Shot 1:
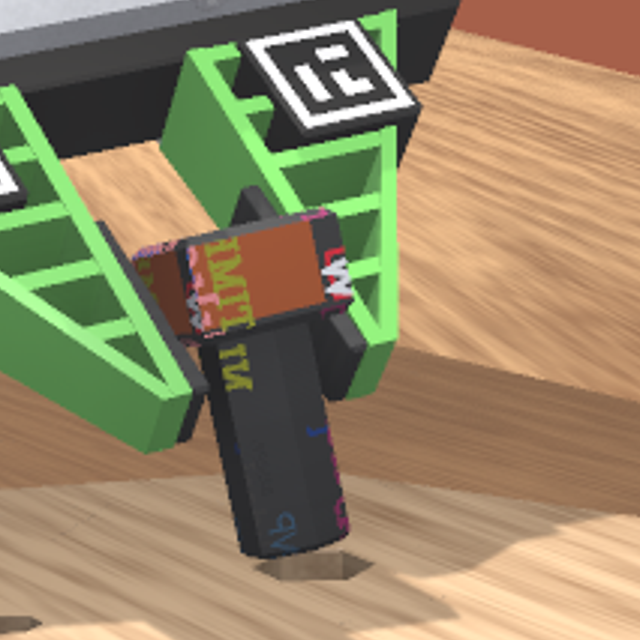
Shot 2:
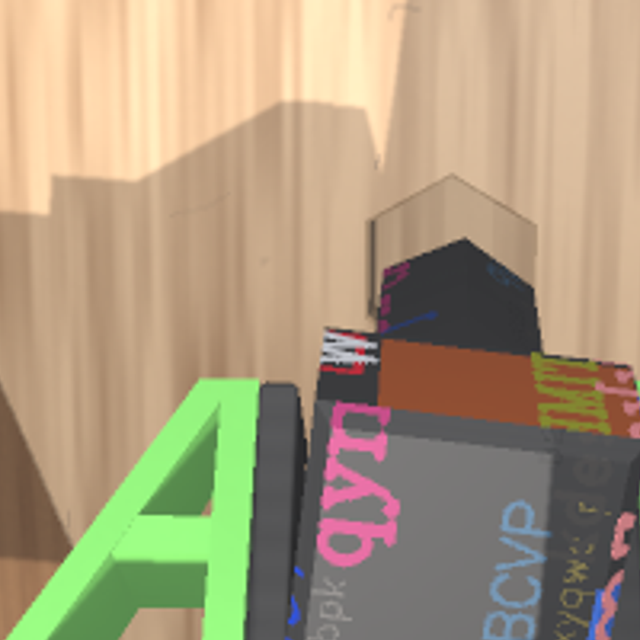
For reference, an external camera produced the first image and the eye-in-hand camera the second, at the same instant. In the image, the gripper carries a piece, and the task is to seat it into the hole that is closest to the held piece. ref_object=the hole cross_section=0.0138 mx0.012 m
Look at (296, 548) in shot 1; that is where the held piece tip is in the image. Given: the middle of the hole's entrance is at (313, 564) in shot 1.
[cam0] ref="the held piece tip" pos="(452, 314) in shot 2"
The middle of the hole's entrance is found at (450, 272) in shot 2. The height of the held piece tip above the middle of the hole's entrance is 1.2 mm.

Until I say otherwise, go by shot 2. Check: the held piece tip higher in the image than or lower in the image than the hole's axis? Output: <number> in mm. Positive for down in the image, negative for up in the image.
3

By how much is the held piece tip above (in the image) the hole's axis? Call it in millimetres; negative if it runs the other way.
-3

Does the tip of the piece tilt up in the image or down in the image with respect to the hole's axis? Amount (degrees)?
12° up

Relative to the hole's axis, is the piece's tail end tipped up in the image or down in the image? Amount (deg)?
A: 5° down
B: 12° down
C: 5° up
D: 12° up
B

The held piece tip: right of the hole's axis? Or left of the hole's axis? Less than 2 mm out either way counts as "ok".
ok

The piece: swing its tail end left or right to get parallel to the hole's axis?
Left

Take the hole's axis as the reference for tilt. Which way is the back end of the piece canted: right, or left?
It's canted right.

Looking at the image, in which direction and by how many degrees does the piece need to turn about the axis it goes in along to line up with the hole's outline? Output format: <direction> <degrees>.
counterclockwise 7

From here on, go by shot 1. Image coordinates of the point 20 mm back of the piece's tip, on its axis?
(259, 372)

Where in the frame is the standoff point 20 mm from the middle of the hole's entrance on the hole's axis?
(310, 386)

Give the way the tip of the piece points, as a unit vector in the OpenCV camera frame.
[0.22, 0.96, 0.18]

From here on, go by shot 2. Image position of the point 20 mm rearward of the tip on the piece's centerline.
(456, 438)

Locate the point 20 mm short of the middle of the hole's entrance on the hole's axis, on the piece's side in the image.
(426, 322)

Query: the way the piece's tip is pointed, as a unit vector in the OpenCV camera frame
[0.01, -0.40, 0.91]

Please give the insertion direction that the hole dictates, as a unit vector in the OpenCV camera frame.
[0.09, -0.20, 0.98]

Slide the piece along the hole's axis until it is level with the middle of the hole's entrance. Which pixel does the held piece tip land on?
(453, 311)

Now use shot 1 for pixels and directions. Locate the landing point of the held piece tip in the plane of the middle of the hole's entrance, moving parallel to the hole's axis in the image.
(296, 559)

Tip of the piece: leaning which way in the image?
Right

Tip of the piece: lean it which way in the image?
Left
